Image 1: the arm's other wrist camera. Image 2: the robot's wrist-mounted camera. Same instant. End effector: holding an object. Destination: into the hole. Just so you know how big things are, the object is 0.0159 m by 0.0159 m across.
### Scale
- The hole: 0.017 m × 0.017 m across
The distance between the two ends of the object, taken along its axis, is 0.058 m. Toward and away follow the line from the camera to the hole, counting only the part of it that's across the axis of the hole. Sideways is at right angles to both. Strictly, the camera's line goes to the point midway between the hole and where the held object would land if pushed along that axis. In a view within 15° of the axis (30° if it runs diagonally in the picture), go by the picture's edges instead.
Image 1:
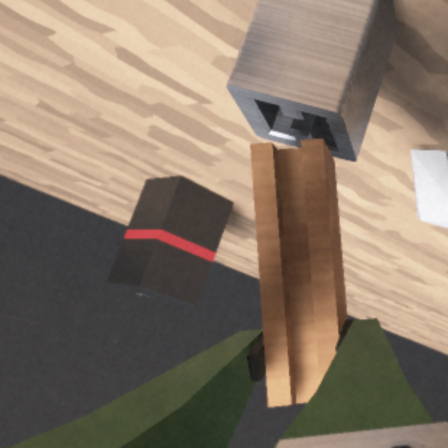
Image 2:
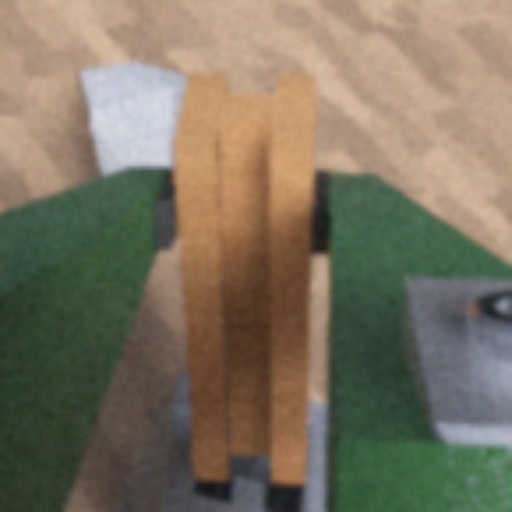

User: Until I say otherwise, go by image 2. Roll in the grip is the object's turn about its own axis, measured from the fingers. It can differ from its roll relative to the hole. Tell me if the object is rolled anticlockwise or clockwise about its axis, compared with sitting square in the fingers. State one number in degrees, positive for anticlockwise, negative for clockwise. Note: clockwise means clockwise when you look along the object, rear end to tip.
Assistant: 0
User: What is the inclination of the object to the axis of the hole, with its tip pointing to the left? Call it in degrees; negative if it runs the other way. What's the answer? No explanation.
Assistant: -21
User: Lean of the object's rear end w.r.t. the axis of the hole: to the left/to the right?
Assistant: left
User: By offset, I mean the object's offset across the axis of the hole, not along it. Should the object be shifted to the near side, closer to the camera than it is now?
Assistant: No
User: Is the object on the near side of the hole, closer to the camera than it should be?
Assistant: Yes
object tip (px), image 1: (294, 152)
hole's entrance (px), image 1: (296, 126)
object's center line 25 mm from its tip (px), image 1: (302, 258)
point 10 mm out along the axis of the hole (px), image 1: (283, 164)
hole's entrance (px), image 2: (254, 455)
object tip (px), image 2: (253, 438)
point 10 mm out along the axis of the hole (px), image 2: (276, 420)
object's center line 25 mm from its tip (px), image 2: (251, 312)
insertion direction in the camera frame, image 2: [-0.33, 0.69, 0.64]
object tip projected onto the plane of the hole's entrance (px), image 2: (238, 464)
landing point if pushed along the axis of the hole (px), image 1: (304, 124)
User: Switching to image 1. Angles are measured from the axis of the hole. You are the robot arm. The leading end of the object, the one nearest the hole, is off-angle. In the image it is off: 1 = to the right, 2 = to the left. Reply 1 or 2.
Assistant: 2
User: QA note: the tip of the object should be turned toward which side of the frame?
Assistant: Right
